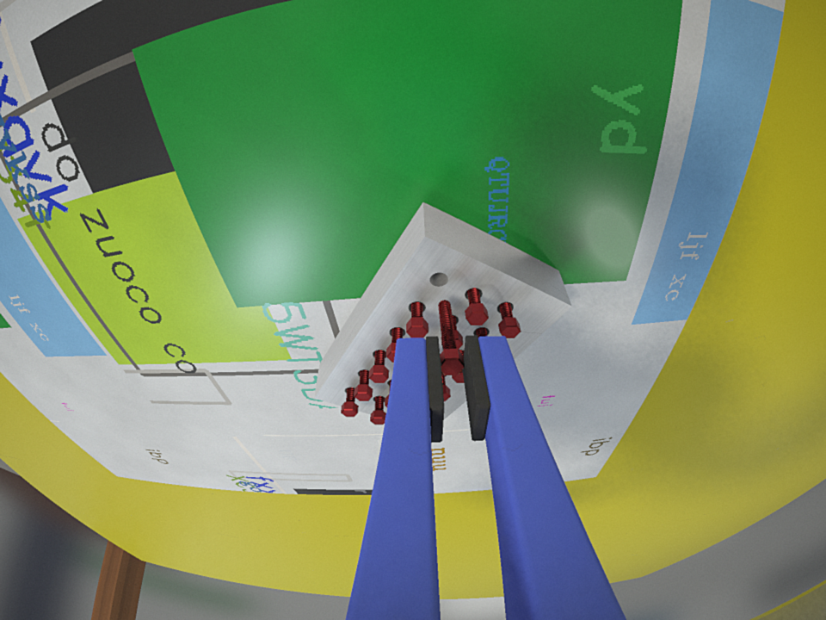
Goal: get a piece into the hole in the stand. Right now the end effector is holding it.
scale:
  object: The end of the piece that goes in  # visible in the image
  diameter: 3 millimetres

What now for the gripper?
Tilt the piece's rear end 9° to the far side, pivoting on its leading end. Move the piece 1 mm left and 4 mm to the near side. Then push it straight in.

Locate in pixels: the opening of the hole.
[439, 279]

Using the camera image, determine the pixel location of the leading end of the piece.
[444, 304]

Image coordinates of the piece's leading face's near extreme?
[444, 299]

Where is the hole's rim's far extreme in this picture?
[439, 286]

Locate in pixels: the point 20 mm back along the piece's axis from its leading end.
[451, 364]

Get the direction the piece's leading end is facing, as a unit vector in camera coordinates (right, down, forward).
[-0.01, -0.59, 0.80]

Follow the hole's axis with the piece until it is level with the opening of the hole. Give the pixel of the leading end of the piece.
[443, 291]

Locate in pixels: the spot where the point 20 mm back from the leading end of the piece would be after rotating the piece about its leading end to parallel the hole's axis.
[449, 374]
